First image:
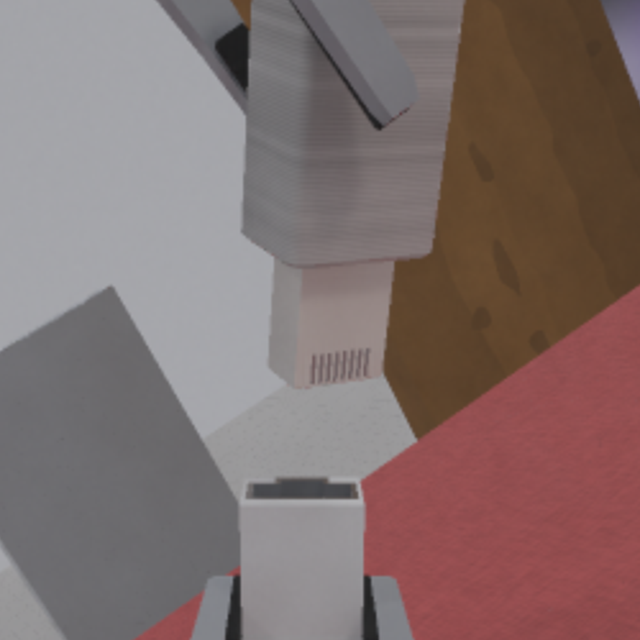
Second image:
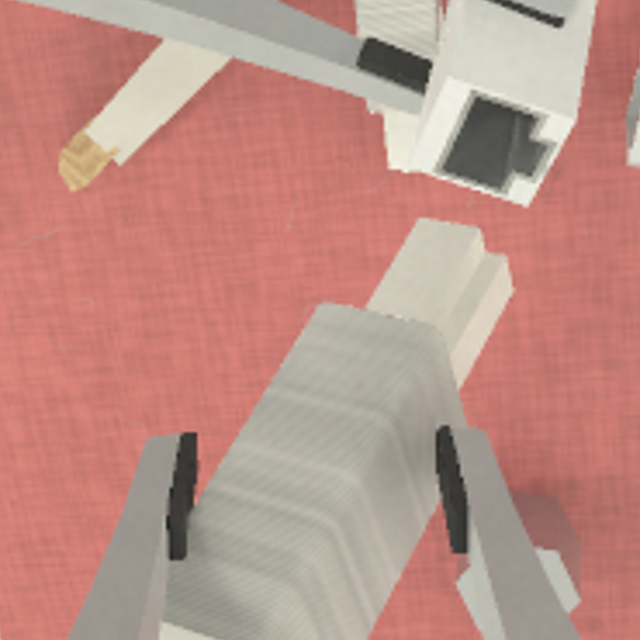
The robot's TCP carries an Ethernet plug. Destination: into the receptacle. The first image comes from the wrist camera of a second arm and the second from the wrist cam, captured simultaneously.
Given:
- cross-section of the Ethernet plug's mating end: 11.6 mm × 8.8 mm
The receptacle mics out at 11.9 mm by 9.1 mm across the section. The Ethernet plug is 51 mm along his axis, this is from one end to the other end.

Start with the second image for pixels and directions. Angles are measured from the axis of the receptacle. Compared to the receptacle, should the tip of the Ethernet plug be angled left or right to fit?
Left.

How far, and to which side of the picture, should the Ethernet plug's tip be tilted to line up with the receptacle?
14° to the left

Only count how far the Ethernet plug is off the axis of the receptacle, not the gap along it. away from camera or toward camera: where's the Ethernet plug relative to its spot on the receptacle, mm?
away from camera, 2.6 mm

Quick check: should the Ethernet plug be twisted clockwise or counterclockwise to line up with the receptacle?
clockwise

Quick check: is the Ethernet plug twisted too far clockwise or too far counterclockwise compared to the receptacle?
counterclockwise

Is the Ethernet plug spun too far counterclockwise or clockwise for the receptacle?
Counterclockwise

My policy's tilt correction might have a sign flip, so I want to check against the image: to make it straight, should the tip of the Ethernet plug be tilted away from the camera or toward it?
The tip should be tilted away from the camera.

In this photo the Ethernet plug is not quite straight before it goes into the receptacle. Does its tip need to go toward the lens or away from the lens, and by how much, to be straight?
Away from the lens, 2°

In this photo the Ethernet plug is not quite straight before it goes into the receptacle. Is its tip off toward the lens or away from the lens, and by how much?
Toward the lens, 2°
